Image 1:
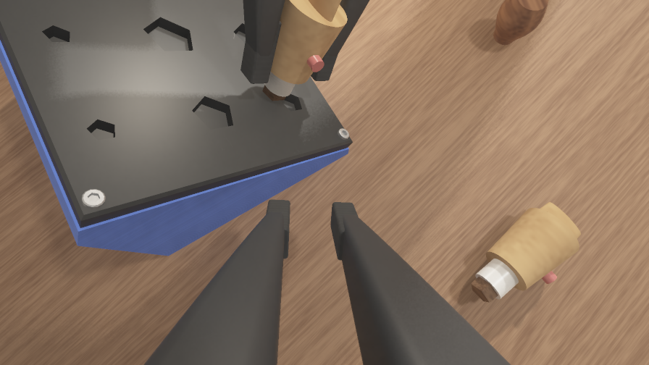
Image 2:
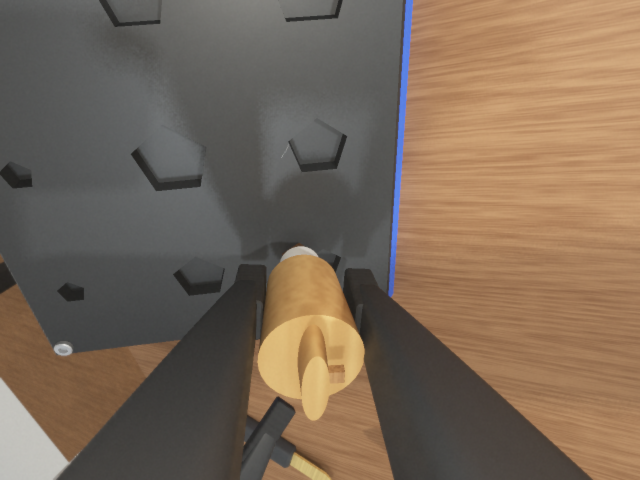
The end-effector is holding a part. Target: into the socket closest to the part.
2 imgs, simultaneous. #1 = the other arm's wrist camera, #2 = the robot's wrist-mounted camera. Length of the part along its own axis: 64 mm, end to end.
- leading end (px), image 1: x=273, y=93
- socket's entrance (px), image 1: x=291, y=101
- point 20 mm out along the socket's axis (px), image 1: x=308, y=76
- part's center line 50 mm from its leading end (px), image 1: x=313, y=9
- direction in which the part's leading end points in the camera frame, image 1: [-0.44, 0.56, 0.70]
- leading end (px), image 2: x=298, y=257
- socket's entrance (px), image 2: x=323, y=263
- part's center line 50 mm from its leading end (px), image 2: x=310, y=351
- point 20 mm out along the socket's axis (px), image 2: x=331, y=299
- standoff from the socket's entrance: 1 mm
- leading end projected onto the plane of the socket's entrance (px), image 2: x=298, y=254
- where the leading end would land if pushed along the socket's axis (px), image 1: x=272, y=95
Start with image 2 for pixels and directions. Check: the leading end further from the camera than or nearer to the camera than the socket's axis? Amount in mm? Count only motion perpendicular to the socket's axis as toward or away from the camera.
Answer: nearer, 6 mm
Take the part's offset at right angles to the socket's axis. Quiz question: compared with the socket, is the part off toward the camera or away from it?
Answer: Toward it
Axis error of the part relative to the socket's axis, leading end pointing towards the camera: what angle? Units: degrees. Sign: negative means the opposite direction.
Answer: -5
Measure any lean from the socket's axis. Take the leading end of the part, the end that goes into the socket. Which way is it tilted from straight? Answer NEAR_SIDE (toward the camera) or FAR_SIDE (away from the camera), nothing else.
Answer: FAR_SIDE
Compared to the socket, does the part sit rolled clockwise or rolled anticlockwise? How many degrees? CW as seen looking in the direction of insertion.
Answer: clockwise, 5°
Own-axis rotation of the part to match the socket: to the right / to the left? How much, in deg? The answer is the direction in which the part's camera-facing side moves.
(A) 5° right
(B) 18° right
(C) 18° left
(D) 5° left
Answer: D
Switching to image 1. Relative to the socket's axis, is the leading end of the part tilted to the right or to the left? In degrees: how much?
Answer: right, 5°
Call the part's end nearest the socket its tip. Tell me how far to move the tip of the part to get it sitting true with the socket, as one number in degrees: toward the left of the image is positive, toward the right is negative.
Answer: 5°
